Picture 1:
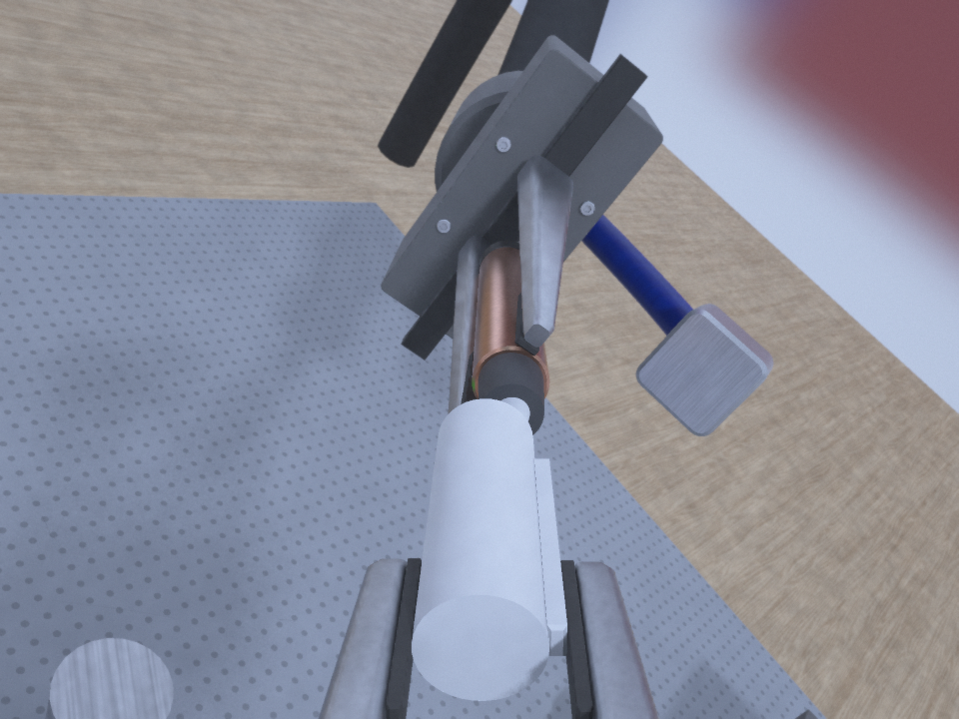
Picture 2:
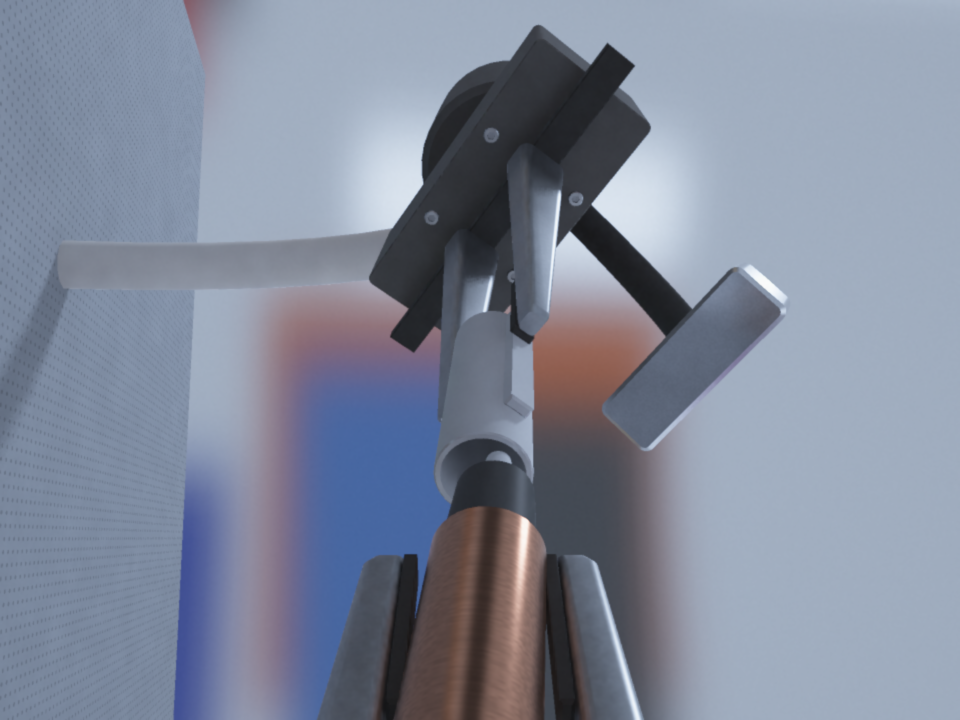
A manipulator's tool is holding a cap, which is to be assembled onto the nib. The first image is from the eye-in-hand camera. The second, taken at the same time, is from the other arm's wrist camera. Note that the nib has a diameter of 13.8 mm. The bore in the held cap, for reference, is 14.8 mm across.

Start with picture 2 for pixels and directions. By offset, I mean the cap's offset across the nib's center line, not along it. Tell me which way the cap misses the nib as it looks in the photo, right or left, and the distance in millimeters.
Left, 2.3 millimeters

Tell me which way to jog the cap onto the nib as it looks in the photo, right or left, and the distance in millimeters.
Right, 2.3 millimeters

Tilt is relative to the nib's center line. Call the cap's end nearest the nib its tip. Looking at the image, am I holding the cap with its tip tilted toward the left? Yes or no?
No

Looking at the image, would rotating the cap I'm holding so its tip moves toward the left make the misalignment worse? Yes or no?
No

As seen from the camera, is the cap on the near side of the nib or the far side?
far

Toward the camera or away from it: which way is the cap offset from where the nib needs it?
Away

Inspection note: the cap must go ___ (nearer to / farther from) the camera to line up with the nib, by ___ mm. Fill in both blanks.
Nearer to, 4.4 mm
